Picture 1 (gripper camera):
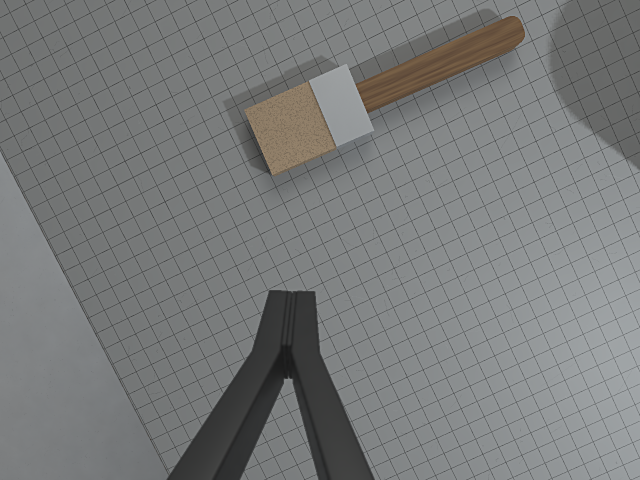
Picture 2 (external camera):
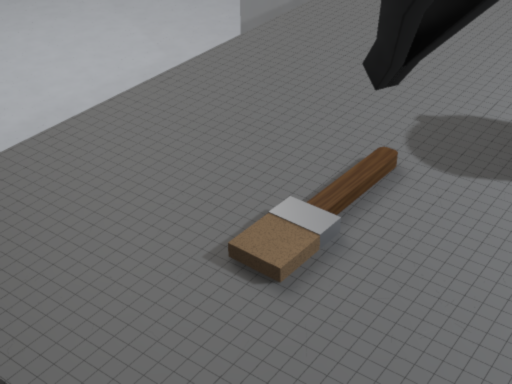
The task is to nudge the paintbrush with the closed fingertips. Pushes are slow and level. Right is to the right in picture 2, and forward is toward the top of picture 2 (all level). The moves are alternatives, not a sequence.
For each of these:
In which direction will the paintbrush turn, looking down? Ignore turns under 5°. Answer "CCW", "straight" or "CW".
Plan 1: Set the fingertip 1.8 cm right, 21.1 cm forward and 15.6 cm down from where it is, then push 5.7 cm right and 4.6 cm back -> CW
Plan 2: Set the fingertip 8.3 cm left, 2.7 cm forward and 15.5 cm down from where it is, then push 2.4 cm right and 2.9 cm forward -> straight
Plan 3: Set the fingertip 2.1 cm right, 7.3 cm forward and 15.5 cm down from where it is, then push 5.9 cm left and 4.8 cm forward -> CW
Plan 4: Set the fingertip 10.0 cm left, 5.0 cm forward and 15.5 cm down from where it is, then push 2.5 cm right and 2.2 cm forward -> straight
